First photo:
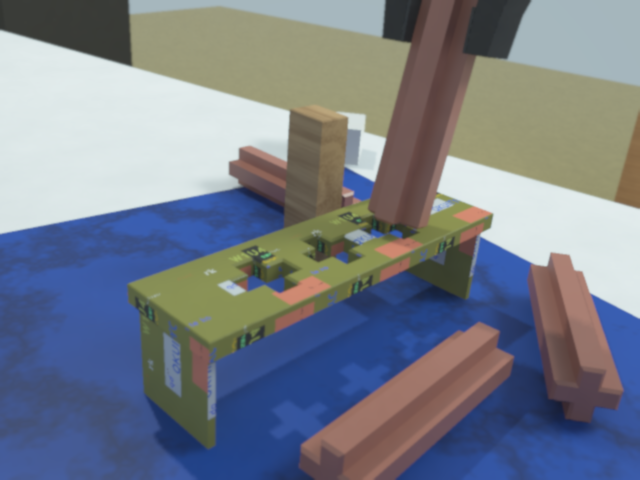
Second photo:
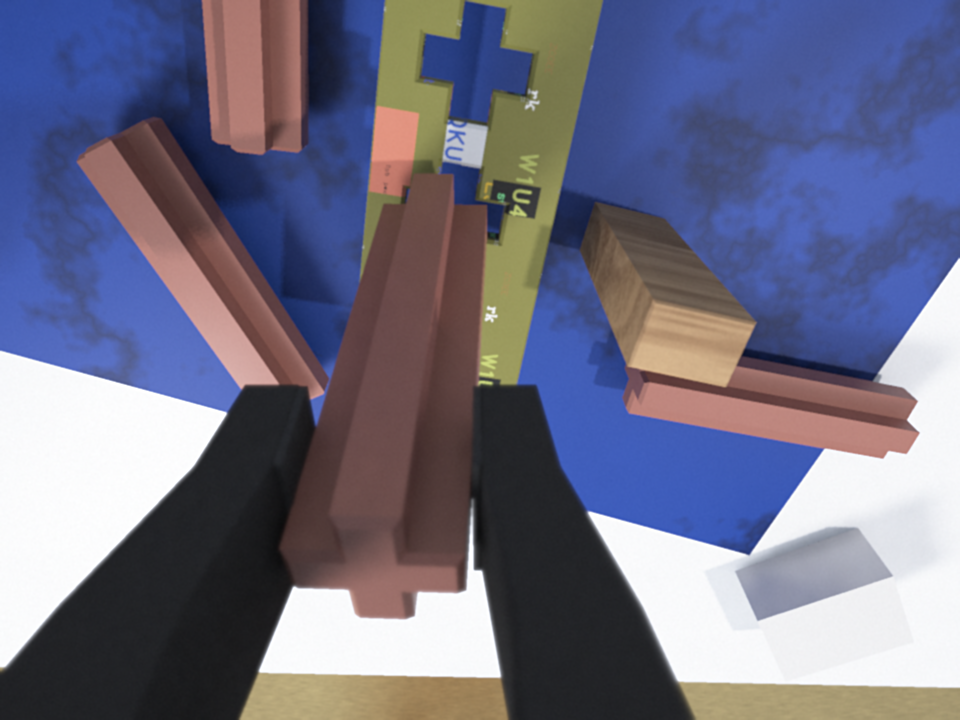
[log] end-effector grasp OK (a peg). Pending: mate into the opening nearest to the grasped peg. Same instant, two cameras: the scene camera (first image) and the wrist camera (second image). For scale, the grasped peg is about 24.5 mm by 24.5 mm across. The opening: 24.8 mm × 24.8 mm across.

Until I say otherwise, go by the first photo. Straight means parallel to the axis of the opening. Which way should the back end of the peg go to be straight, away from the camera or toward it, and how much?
Toward the camera, 11.2 degrees.
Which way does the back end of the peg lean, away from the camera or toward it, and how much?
Away from the camera, 11.2 degrees.
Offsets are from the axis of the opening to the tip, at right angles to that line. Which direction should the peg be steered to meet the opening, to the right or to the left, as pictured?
It should be steered to the left.
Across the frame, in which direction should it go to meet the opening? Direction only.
left
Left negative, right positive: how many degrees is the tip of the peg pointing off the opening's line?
-8.0°
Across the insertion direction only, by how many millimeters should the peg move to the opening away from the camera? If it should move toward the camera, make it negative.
+2.2 mm
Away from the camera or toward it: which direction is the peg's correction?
Away from the camera.
